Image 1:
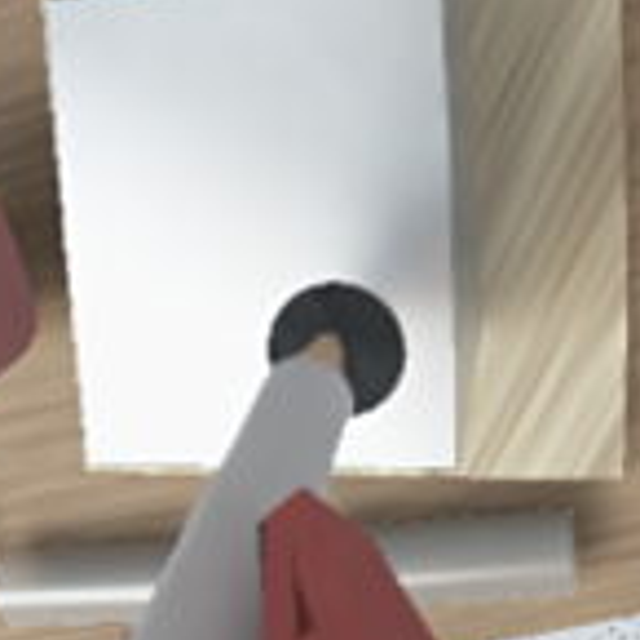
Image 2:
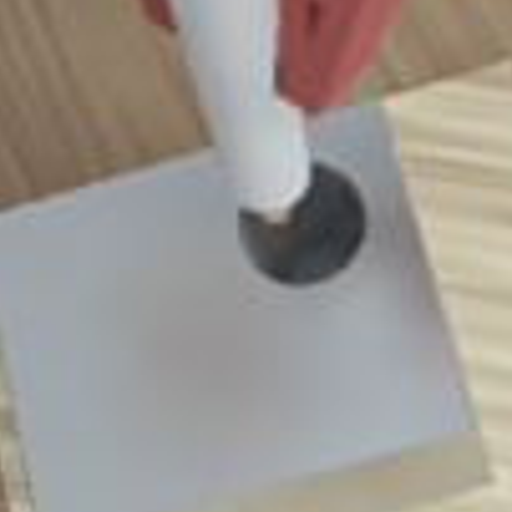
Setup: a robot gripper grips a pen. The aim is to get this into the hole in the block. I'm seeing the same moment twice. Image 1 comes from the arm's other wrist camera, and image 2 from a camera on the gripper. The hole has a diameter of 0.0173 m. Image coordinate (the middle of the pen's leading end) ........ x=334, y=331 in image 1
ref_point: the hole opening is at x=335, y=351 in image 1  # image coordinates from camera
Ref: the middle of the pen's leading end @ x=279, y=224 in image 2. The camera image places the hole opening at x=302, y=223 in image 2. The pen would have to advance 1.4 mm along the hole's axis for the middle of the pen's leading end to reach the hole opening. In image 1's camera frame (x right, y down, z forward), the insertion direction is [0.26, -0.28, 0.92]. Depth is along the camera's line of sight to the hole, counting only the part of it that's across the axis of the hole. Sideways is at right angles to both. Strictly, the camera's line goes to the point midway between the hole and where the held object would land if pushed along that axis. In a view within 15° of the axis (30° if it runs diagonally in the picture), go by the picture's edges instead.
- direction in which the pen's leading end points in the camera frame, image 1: [0.25, -0.39, 0.89]
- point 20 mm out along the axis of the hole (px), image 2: x=273, y=175

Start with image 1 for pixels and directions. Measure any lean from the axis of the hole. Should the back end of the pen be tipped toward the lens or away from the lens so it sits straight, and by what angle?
Toward the lens, 6°

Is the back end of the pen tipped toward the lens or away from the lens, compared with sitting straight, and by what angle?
Away from the lens, 6°
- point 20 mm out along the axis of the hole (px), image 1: x=306, y=402
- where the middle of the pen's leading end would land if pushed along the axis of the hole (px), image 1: x=336, y=328

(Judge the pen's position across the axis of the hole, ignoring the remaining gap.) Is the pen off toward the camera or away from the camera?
toward the camera

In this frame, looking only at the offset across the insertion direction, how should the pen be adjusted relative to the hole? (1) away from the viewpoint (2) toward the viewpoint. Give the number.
1
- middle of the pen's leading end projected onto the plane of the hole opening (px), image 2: x=280, y=227
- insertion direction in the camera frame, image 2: [0.23, 0.33, 0.91]
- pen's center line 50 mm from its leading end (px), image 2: x=243, y=71
